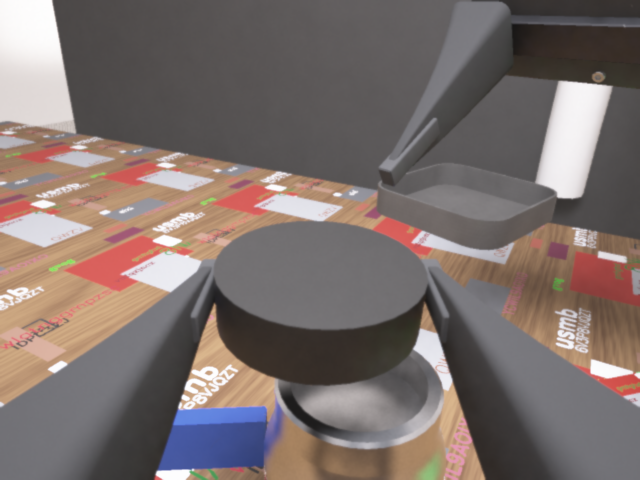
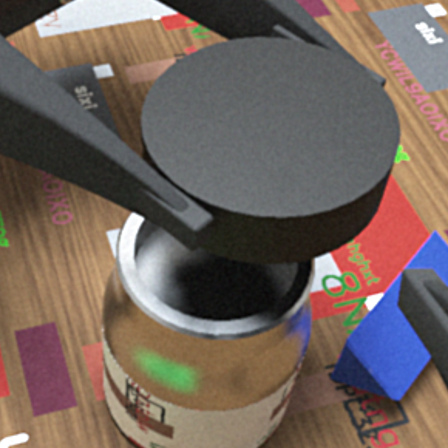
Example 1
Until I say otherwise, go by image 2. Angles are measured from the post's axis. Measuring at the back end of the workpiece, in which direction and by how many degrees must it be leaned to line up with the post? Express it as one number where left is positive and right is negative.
-3°
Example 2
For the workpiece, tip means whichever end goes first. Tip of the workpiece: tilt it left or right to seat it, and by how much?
Left by 3°
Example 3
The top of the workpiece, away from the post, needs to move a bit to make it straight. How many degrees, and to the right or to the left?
3° to the right
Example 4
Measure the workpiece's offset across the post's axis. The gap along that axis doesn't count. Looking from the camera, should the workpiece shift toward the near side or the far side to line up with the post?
Near side
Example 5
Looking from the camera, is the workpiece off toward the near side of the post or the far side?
Far side
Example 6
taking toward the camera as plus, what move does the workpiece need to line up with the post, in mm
+10.4 mm
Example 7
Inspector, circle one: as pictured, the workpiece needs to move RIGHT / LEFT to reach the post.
Left
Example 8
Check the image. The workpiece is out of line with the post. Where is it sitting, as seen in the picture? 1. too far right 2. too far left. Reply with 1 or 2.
1
